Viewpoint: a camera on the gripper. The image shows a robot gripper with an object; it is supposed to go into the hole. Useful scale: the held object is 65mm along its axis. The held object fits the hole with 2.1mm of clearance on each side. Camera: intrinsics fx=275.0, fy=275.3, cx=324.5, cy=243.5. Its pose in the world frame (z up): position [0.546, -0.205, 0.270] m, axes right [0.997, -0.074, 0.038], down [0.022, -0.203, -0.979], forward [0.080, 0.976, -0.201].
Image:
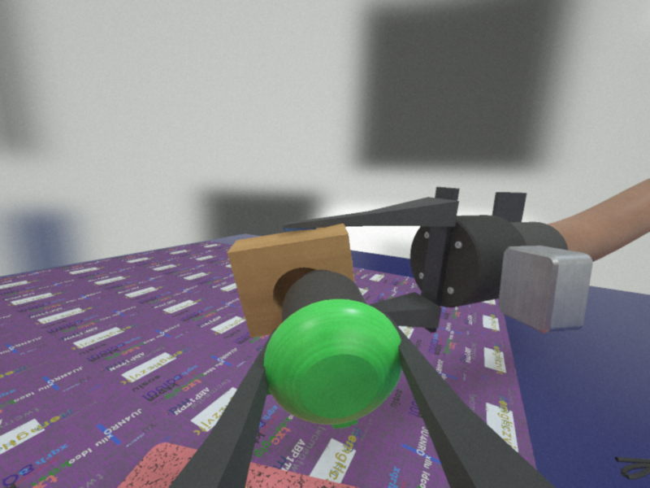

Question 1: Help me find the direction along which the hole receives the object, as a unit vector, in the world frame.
[0.00, 0.99, 0.11]

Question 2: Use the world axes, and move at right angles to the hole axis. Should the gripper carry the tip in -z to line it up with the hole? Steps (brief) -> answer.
Move right ≈ -9.2 mm, along [1.00, -0.01, 0.08]
Move away from the camera ≈ 1.1 mm, along [0.08, 0.11, -0.99]
z: -9.2 × 0.08 + 1.1 × -0.99 = -1.8 mm
Answer: yes

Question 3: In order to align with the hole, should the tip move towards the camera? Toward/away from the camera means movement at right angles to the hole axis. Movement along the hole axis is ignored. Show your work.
Tip at [320, 293], hole at [303, 295]
Gap along the axis ≈ 0.8 mm
Pushed straight in, it lands at [320, 293]
Its miss has a component of 1.8 px towards the camera
Scale that way ≈ 1.61 px/mm
Offset = 1.8 / 1.61 = 1.1 mm
Answer: no

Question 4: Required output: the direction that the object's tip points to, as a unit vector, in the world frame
[-0.04, 0.99, 0.10]

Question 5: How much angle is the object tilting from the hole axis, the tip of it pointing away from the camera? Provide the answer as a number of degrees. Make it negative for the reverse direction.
0

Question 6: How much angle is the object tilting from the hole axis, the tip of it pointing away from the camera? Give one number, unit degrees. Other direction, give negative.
0
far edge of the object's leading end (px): [321, 316]
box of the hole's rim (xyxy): [272, 267, 334, 322]
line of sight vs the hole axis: 29 degrees
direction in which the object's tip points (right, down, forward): [-0.11, -0.30, 0.95]
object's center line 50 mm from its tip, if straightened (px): [327, 357]
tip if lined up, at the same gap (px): [303, 296]
